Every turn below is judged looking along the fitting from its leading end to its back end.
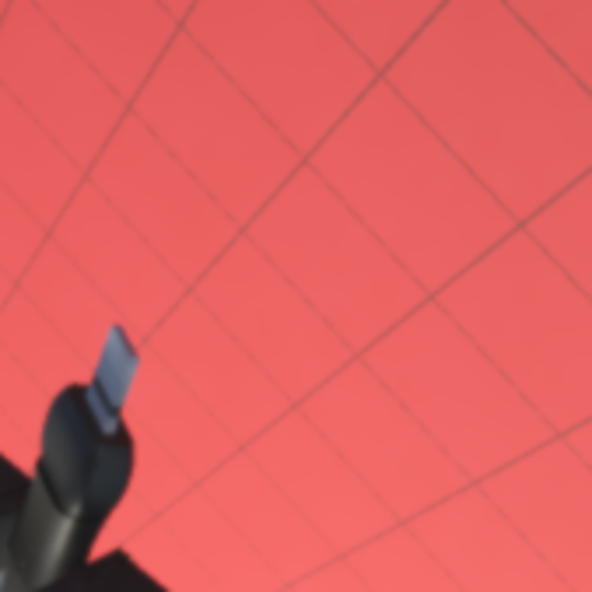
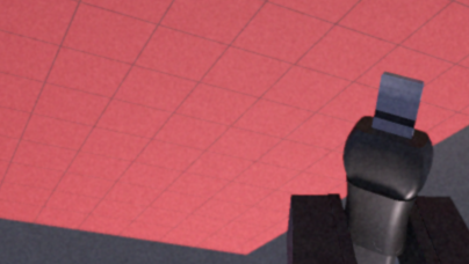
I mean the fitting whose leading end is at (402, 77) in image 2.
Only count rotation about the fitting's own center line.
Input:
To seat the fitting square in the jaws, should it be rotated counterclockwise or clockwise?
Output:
Counterclockwise
